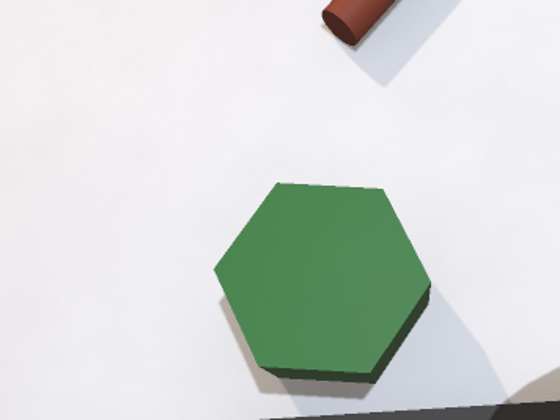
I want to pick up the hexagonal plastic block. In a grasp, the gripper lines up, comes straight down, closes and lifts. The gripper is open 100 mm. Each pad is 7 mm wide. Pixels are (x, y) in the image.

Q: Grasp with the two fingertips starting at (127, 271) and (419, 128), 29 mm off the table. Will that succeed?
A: No.
